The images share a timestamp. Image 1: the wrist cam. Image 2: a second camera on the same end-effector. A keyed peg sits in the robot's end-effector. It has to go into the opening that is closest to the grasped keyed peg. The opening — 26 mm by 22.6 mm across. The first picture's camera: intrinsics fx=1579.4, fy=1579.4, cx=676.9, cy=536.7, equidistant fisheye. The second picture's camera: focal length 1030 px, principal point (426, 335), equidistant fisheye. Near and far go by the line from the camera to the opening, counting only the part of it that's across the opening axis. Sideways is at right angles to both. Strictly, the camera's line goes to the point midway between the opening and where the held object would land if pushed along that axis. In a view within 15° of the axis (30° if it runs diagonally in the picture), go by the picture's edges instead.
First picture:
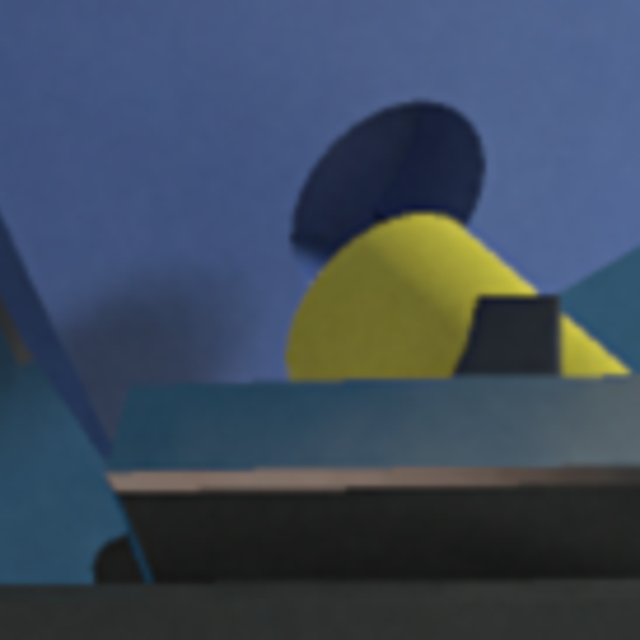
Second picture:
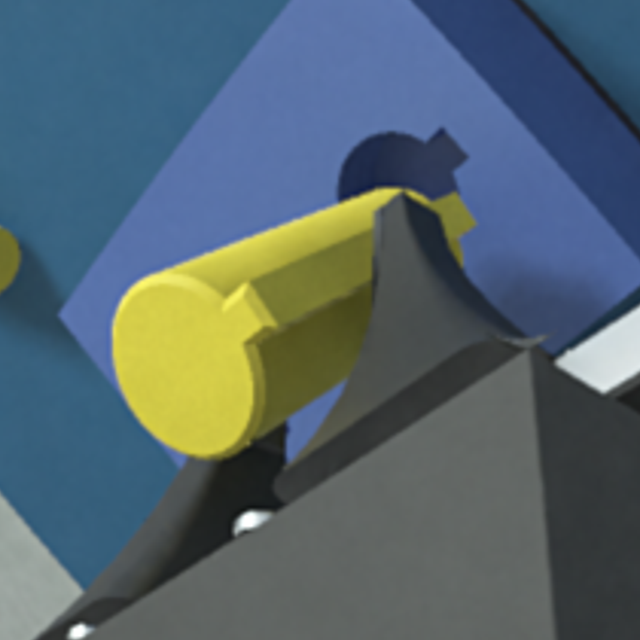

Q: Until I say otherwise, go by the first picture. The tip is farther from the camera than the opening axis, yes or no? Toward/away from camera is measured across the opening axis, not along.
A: no

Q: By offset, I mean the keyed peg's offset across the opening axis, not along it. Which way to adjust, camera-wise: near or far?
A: Far.

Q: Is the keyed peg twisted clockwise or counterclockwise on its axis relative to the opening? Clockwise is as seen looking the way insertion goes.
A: clockwise

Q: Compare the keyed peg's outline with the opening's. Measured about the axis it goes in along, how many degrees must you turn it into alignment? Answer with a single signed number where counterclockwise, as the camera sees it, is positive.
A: +6 degrees
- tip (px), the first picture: (379, 311)
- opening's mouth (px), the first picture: (390, 202)
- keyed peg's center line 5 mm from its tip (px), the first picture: (410, 340)
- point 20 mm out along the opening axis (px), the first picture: (505, 309)
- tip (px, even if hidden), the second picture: (401, 258)
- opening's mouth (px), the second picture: (397, 200)
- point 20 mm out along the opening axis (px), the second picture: (333, 232)
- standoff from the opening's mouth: 0.012 m
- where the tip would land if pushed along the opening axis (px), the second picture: (433, 238)
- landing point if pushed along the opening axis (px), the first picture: (318, 249)

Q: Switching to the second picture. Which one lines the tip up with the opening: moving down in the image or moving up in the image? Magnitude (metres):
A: up, 0.008 m

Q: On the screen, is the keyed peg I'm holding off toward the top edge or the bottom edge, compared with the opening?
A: bottom
